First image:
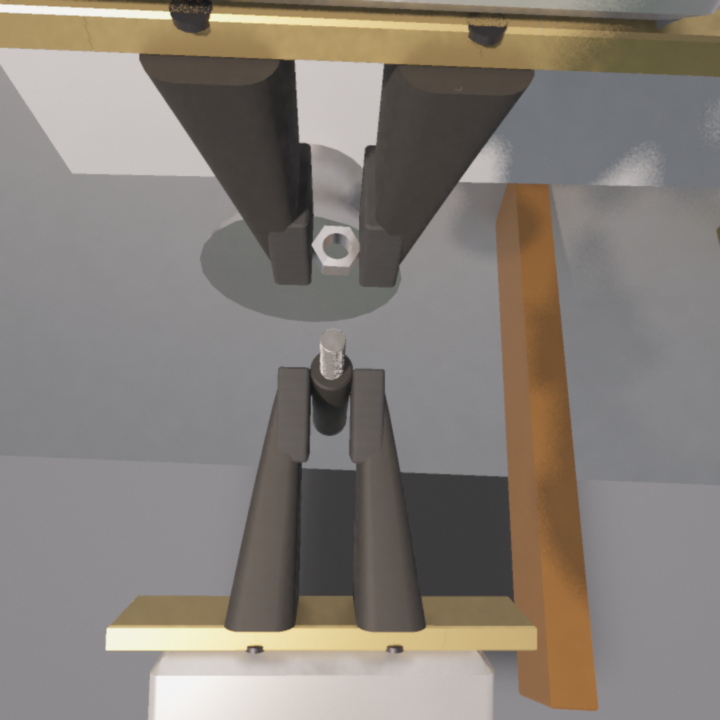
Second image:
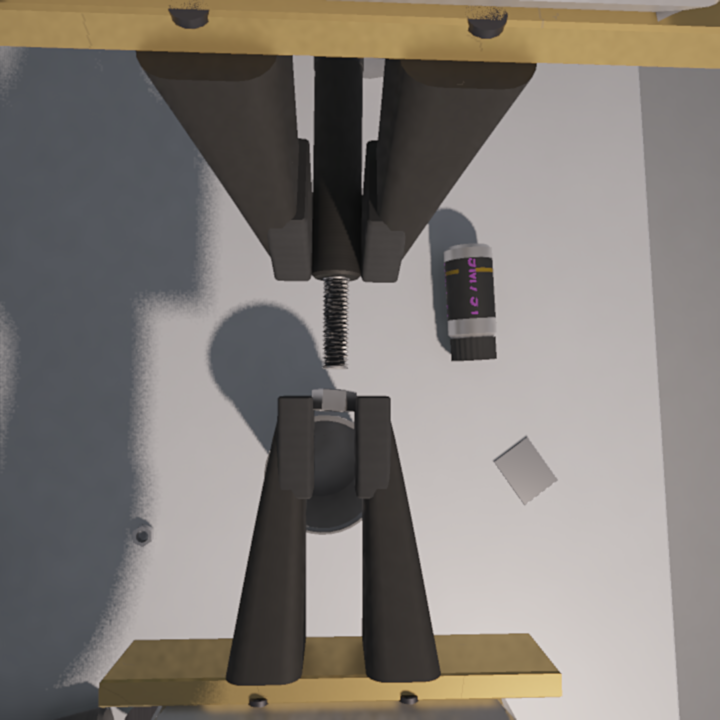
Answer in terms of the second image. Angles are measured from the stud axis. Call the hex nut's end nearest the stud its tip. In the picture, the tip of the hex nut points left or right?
right
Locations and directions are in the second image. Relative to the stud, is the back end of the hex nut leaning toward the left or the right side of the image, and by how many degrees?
Toward the left side, 3 degrees
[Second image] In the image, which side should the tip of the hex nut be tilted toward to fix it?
Left
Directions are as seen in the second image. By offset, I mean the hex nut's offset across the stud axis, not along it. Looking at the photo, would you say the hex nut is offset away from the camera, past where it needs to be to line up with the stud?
Yes
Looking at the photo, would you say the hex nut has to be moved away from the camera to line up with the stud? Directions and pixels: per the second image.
No
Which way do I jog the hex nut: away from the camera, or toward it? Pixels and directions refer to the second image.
toward
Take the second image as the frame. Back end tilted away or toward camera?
toward
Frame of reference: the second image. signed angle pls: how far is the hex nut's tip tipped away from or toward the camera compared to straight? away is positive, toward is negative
+4°
